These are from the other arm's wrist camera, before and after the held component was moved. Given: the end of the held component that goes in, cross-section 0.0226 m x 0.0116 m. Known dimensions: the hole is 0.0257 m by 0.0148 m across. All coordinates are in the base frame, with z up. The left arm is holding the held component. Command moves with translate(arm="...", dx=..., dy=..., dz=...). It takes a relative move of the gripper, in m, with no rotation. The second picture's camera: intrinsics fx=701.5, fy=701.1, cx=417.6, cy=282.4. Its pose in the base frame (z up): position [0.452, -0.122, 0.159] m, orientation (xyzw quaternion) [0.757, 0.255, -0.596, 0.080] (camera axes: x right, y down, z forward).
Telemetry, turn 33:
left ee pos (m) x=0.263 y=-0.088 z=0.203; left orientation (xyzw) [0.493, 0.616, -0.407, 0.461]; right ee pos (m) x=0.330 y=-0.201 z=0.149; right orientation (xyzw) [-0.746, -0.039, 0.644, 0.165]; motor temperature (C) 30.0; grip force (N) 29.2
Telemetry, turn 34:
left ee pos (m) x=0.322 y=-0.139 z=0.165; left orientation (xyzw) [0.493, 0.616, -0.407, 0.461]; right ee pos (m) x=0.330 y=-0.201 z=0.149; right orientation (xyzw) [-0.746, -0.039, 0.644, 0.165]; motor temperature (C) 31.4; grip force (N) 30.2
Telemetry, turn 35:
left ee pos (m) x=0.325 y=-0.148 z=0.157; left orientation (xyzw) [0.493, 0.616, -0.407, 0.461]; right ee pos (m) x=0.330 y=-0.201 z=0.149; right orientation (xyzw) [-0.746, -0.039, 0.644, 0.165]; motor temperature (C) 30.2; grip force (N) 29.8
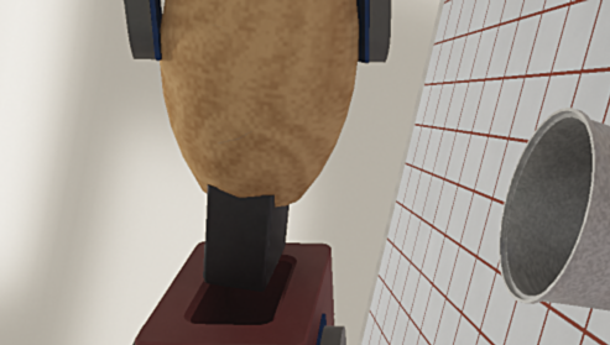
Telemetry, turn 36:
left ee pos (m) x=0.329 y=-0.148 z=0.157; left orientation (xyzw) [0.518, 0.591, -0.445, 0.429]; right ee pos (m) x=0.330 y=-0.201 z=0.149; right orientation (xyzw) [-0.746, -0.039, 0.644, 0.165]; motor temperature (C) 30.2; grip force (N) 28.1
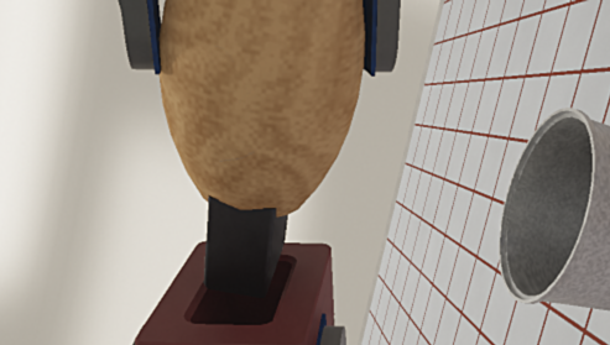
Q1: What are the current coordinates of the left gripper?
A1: x=0.329 y=-0.148 z=0.157

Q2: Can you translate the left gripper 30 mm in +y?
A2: translate(arm="left", dx=0.000, dy=0.030, dz=0.000)
